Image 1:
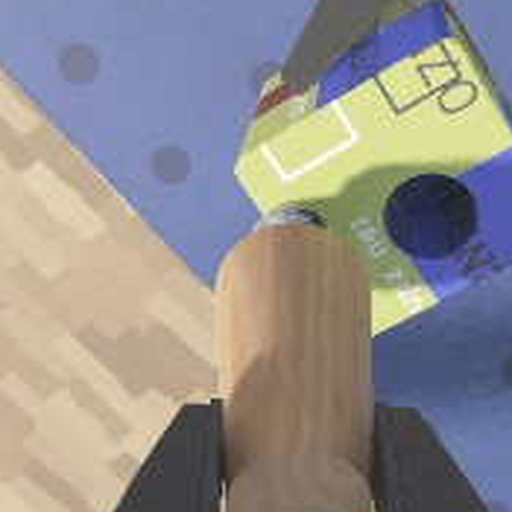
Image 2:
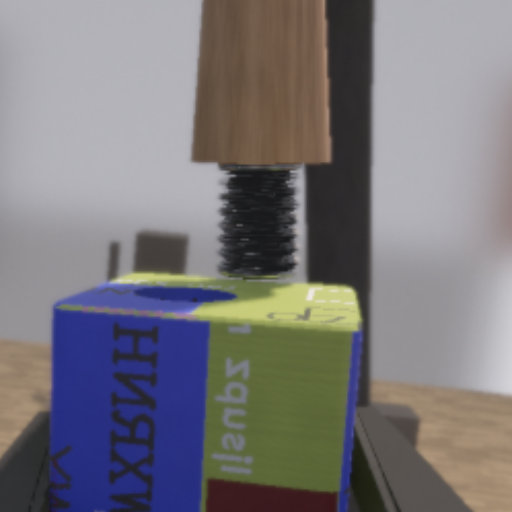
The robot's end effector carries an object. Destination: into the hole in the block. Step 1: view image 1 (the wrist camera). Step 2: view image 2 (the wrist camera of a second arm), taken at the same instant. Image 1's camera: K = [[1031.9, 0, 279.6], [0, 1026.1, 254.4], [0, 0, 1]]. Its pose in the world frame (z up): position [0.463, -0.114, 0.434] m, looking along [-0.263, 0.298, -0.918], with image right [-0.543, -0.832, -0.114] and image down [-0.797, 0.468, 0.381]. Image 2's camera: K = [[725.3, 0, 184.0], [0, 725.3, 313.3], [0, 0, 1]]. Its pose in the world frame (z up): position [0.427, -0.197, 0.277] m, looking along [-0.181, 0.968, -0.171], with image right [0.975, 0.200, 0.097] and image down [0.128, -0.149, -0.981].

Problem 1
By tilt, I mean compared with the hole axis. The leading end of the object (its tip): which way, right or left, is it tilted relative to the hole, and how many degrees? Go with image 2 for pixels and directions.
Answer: Right, 2.5°
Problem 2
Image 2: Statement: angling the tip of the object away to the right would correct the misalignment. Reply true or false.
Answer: false
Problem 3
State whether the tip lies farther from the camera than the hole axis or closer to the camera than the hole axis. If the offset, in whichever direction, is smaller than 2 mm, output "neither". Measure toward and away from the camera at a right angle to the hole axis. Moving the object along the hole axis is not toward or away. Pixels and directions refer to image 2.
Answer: Farther
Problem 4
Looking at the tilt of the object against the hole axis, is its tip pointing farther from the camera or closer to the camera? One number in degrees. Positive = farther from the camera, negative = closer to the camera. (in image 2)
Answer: 4.1
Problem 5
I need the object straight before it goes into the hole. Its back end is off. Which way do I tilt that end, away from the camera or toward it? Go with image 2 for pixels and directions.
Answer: Away from the camera.
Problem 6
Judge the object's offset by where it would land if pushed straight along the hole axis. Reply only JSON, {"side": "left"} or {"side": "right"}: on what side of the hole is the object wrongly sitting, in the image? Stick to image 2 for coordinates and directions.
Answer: {"side": "right"}
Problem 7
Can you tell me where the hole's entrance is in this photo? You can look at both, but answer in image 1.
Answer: (430, 217)
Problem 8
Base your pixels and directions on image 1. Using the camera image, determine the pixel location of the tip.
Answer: (291, 243)
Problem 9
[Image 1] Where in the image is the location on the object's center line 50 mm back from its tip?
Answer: (295, 390)
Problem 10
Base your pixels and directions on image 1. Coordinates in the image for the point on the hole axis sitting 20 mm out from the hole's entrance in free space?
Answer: (436, 265)
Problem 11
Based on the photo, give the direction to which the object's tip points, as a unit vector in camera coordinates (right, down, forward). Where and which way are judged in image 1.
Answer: [0.00, -0.41, 0.91]
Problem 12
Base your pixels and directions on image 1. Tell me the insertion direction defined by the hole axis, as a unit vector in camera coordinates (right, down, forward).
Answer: [0.08, -0.42, 0.90]
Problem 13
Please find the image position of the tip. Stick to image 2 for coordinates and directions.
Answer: (257, 272)
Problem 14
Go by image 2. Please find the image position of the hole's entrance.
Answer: (185, 293)
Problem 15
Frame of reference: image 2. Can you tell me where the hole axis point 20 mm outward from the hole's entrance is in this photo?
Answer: (191, 166)
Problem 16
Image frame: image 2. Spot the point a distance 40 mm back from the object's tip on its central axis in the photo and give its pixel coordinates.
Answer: (261, 48)
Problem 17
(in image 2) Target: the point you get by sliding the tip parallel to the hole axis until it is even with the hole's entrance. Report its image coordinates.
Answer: (257, 281)
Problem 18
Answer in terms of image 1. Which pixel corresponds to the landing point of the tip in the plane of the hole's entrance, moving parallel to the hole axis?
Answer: (292, 240)
